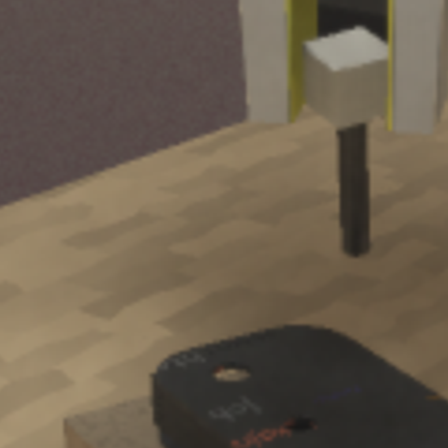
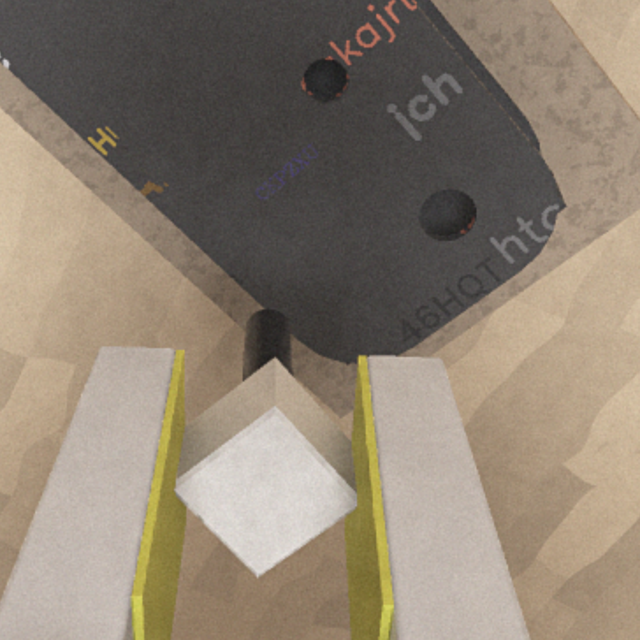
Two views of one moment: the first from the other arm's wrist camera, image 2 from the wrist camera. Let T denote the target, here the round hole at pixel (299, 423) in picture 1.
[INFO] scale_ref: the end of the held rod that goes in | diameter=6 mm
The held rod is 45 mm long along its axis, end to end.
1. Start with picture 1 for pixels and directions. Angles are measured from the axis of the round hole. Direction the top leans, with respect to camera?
Toward the camera.
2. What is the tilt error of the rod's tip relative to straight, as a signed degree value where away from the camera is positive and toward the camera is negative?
+11°
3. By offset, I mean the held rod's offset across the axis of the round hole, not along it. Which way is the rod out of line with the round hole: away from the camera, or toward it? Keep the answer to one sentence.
It is out of line away from the camera.
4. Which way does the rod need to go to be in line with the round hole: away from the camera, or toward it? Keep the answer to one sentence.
It needs to go toward the camera.
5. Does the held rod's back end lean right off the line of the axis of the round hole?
no
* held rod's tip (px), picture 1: x=356, y=251
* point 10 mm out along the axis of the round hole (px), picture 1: x=299, y=378
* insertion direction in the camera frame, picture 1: [-0.01, 0.88, 0.48]
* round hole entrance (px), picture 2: x=325, y=81
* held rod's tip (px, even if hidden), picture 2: x=268, y=328
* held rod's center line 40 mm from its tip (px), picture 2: x=266, y=474
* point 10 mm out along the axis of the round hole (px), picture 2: x=327, y=108
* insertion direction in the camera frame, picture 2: [0.01, -0.61, 0.79]
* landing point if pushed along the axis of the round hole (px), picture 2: x=271, y=224
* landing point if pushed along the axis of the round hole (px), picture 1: x=354, y=378
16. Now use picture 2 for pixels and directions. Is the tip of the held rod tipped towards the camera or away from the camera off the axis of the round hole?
away
